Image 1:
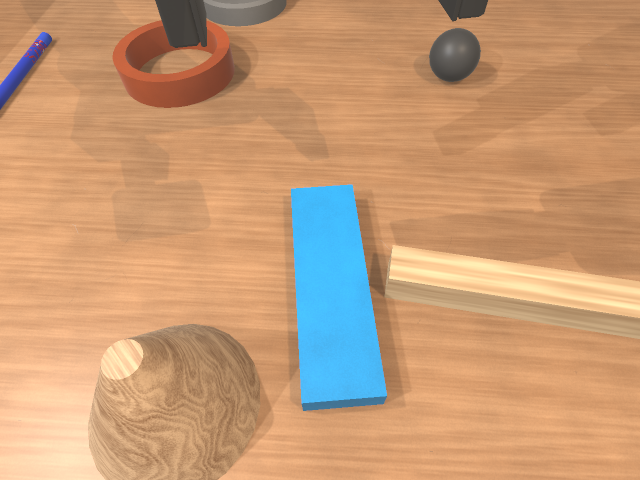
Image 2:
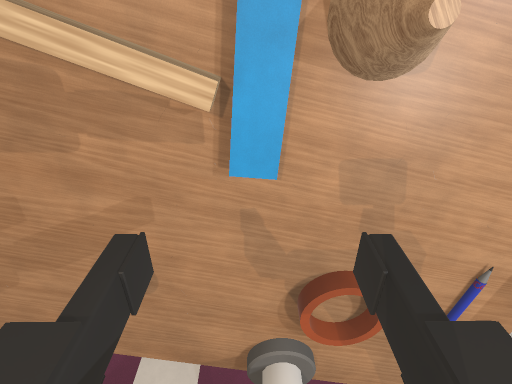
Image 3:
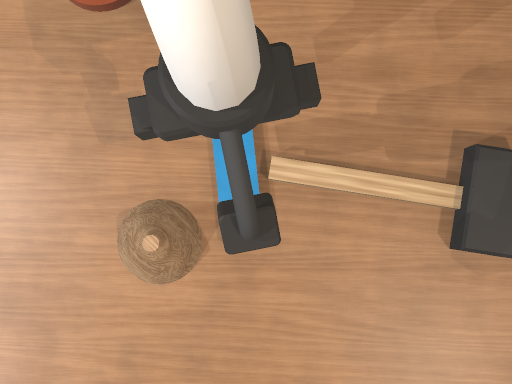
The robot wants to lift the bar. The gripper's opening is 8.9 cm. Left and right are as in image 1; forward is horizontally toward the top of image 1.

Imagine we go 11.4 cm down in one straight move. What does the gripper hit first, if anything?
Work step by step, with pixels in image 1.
Path of the gripper's tip: [326, 18] to [327, 210]
Height above the table: 13.5 cm to 2.2 cm
Nothing is in the way.
Answer: Nothing
